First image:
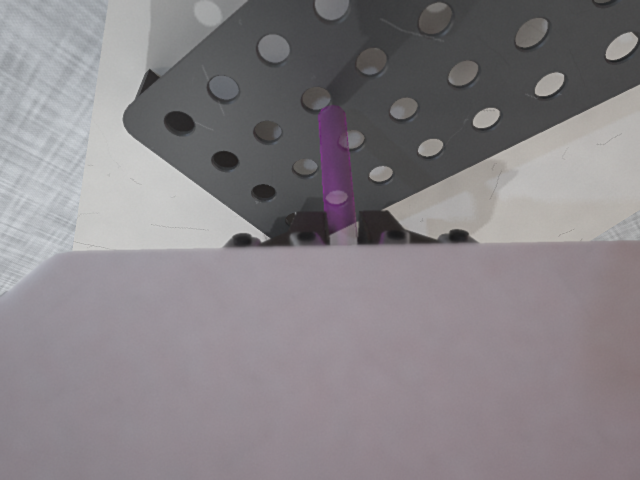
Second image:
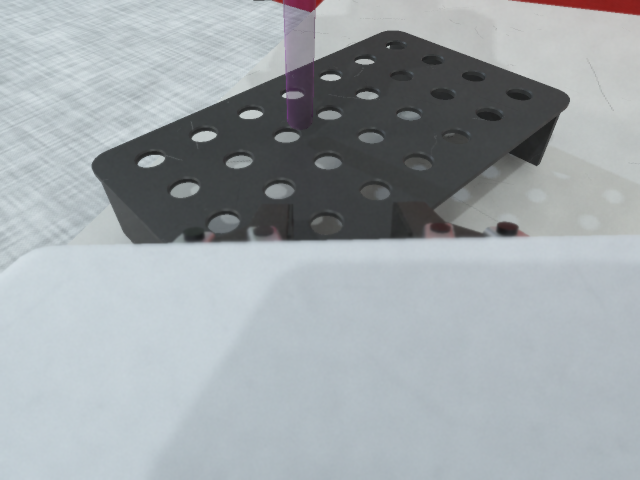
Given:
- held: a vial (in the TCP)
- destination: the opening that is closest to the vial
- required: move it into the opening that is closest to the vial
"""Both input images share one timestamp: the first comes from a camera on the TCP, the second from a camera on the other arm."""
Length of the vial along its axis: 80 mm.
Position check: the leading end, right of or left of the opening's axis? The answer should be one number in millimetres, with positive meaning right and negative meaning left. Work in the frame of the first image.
5
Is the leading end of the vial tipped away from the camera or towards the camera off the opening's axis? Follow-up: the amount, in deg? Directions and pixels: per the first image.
11 degrees towards
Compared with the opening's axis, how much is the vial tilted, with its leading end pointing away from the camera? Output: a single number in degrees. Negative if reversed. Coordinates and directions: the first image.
-11
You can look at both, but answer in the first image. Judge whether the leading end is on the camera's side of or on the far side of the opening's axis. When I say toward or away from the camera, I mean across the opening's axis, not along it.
far side
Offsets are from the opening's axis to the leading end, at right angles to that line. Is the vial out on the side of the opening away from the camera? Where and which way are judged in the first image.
Yes
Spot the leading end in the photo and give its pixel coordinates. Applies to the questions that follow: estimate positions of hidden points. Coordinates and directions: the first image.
(331, 114)
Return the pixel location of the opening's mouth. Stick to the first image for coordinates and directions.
(316, 100)
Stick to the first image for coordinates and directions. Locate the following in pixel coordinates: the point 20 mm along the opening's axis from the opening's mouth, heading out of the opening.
(318, 136)
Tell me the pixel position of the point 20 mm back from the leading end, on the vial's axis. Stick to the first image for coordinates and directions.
(335, 160)
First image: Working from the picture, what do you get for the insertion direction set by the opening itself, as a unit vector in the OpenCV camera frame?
[-0.03, -0.79, 0.62]
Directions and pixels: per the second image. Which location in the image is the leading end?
(300, 121)
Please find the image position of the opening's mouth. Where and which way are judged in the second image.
(286, 134)
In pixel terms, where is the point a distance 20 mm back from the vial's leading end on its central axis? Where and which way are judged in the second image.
(299, 76)
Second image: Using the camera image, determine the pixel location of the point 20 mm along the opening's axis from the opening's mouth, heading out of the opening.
(283, 85)
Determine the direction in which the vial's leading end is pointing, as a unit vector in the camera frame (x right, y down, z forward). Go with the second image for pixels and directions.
[-0.03, 0.54, 0.84]
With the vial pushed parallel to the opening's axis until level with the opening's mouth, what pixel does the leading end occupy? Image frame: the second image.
(300, 135)
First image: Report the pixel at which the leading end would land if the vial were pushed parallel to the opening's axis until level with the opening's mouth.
(331, 104)
